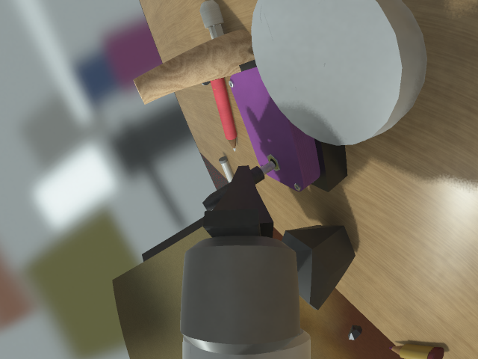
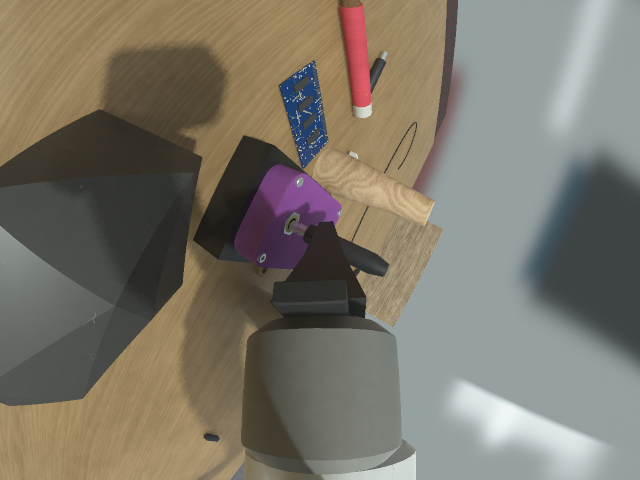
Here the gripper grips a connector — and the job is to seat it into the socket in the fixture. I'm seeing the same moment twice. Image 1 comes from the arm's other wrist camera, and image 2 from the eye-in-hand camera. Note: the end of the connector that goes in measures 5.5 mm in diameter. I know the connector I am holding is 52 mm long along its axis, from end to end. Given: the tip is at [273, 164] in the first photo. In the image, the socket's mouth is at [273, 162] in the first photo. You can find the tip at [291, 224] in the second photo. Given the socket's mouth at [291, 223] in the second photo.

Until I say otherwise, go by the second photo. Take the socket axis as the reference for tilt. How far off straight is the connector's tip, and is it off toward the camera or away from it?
2°, away from the camera
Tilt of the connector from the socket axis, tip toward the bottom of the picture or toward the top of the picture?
Down
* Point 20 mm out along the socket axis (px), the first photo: [248, 178]
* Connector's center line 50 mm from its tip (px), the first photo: [207, 205]
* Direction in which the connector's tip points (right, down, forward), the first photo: [0.83, -0.51, 0.21]
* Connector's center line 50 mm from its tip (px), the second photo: [382, 268]
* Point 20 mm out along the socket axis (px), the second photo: [325, 241]
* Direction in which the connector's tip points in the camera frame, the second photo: [-0.83, -0.40, 0.39]
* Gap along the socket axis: 0 mm
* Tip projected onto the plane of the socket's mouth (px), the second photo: [290, 224]
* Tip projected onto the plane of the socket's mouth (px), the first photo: [274, 163]
